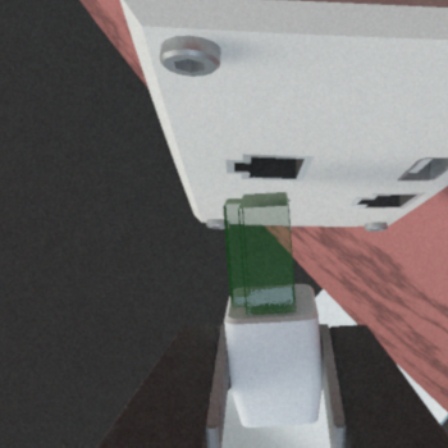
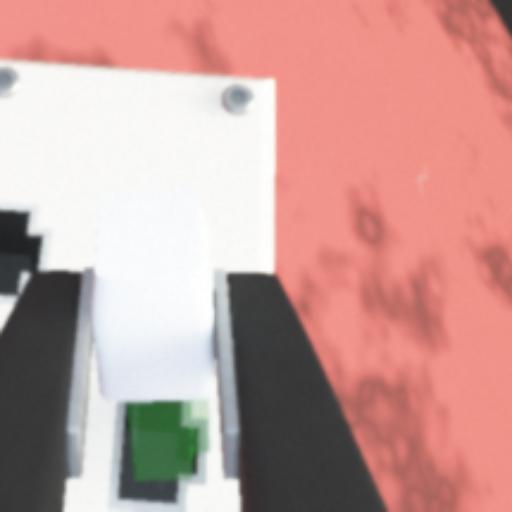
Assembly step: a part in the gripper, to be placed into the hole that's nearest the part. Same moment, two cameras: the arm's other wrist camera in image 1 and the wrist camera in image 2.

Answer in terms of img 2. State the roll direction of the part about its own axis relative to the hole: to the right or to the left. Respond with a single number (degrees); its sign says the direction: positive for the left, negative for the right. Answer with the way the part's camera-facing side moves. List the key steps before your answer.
Across its tip, its midline runs from (127, 437) to (201, 435)
Matched to the hole, that would run from (127, 435) to (201, 437)
So it's rolled about 4° to the right
Final answer: -4
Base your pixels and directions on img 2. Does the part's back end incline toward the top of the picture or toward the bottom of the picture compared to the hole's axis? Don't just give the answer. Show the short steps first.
Tip at (164, 436)
30 mm back along its center line: (150, 249)
If it were straight, that would be at (175, 348)
The difference has a component of 106.3 px toward the top of the picture
At about 9.7 px/mm, that's 106.3 / 9.7 = 11.0 mm
Its back end leans asin(11.0 / 30) = 22° that way, so its tip points toward the bottom of the picture
Final answer: Up
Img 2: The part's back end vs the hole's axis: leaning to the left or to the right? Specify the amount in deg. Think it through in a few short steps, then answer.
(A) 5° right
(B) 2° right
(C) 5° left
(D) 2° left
Tip at (164, 436)
30 mm back along its center line: (150, 249)
If it were straight, that would be at (175, 348)
The difference has a component of 24.0 px to the left
At about 9.93 px/mm, that's 24.0 / 9.93 = 2.4 mm
Its back end leans asin(2.4 / 30) = 5° that way, so its tip points to the right
Final answer: C
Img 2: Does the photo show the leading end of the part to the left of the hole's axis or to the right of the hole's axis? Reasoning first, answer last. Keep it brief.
Tip at (164, 436), hole at (151, 447)
Gap along the axis ≈ 4.5 mm
Pushed straight in, it lands at (163, 447)
Its miss has a component of 12.0 px to the right
Scale that way ≈ 8.29 px/mm
Offset = 12.0 / 8.29 = 1.4 mm
Final answer: Right
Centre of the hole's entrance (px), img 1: (275, 168)
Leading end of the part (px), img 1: (264, 199)
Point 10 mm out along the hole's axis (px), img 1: (273, 238)
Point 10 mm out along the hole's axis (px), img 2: (153, 423)
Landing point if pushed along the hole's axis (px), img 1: (264, 168)
